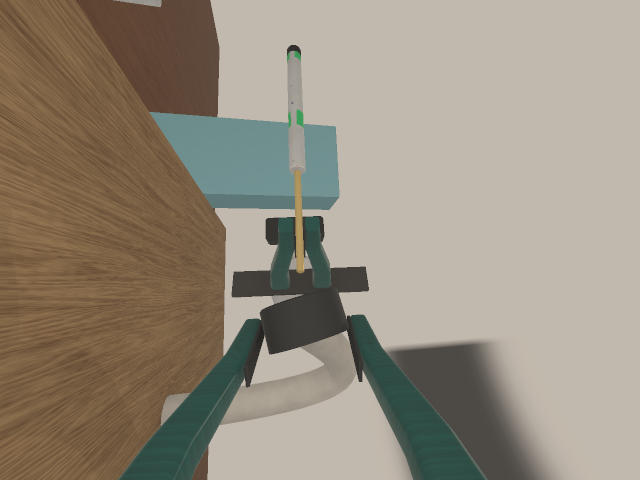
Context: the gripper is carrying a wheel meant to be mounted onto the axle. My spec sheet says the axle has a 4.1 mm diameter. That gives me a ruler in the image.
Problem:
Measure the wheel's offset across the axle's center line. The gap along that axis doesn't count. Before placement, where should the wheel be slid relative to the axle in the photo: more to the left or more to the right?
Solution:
It should be slid more to the right.

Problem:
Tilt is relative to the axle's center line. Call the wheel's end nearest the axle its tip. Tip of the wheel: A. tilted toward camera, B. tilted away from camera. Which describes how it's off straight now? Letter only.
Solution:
A

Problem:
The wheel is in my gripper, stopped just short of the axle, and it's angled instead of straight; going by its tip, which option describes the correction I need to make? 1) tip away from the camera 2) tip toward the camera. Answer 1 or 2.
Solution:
1

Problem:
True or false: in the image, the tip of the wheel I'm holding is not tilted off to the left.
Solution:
False

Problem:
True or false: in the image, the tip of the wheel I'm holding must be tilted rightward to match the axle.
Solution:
True

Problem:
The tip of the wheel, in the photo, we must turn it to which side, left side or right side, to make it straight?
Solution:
right
